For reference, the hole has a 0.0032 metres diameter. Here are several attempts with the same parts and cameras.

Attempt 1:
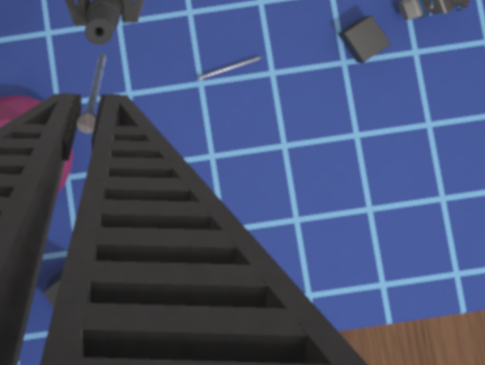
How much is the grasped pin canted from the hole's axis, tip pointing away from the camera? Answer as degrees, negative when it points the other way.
0

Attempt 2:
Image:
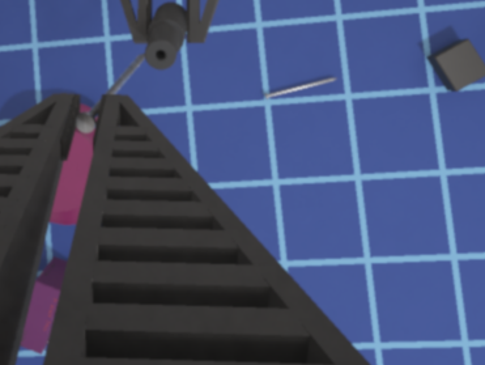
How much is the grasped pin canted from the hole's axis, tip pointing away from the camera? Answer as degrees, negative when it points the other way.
-3

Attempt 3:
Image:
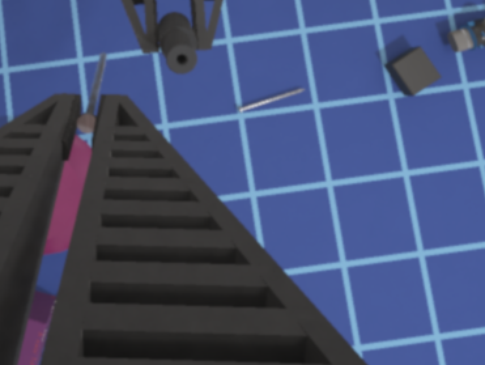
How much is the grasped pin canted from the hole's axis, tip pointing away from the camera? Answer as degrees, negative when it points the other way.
-3

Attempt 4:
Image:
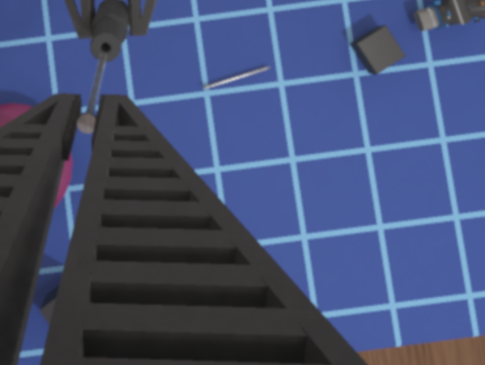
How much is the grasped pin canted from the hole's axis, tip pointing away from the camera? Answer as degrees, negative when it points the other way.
0

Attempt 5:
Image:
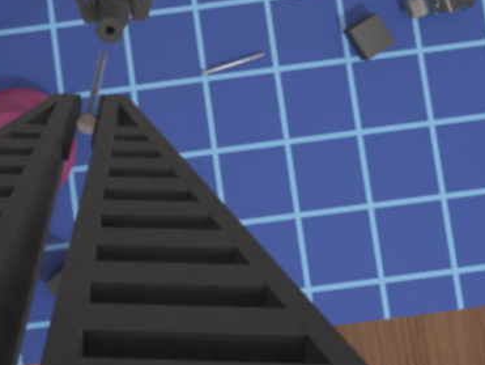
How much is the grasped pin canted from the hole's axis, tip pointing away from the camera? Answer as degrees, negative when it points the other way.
0
